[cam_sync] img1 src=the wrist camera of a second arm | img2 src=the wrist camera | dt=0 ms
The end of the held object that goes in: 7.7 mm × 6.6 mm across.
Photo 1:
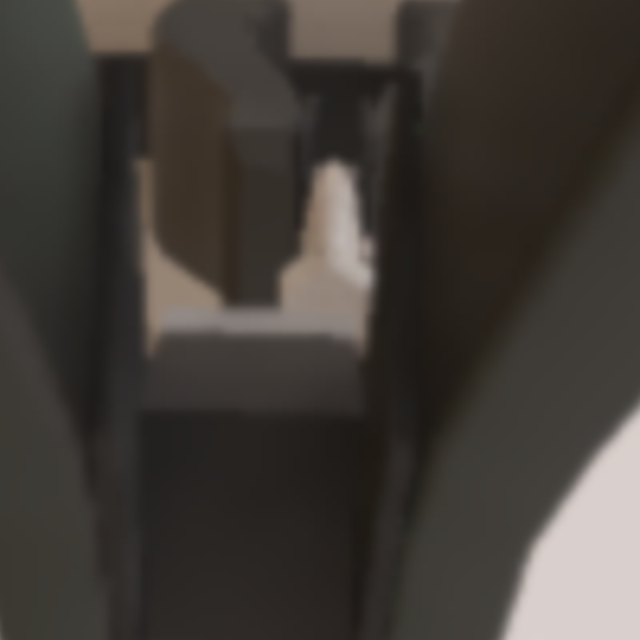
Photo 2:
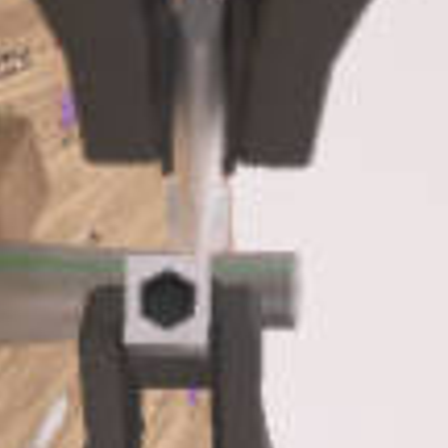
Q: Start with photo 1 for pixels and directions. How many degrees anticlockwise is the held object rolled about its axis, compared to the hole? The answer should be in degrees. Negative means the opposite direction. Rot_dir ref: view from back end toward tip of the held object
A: 0
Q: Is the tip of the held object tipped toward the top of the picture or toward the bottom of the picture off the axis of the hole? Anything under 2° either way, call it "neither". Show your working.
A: Tip at (326, 320)
30 mm back along its center line: (331, 246)
If it were straight, that would be at (322, 245)
The difference has a component of 0.5 px toward the bottom of the picture
At about 13.14 px/mm, that's 0.5 / 13.14 = 0.0 mm
Its back end leans asin(0.0 / 30) = 0° that way
Final answer: neither
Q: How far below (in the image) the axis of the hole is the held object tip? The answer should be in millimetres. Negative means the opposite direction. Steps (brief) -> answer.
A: Tip at (326, 320), hole at (257, 420)
Gap along the axis ≈ 26.0 mm
Pushed straight in, it lands at (330, 411)
Its miss has a component of 9.6 px toward the top of the picture
Scale that way ≈ 17.35 px/mm
Offset = 9.6 / 17.35 = 0.6 mm
Final answer: -0.6
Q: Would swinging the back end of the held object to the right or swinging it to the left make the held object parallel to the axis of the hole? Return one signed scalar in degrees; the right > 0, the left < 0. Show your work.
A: Tip at (326, 320)
30 mm back along its center line: (331, 246)
If it were straight, that would be at (322, 245)
The difference has a component of 8.5 px to the right
At about 11.78 px/mm, that's 8.5 / 11.78 = 0.7 mm
Its back end leans asin(0.7 / 30) = 1° that way, so its tip points to the left
Final answer: -1
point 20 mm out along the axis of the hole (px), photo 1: (263, 347)
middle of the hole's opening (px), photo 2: (167, 299)
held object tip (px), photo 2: (196, 231)
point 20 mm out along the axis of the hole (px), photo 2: (160, 244)
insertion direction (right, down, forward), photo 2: [0.01, 0.14, 0.99]
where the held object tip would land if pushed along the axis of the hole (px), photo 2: (200, 304)
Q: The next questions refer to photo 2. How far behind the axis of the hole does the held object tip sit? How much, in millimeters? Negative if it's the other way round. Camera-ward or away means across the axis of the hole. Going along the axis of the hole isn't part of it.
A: -1.1
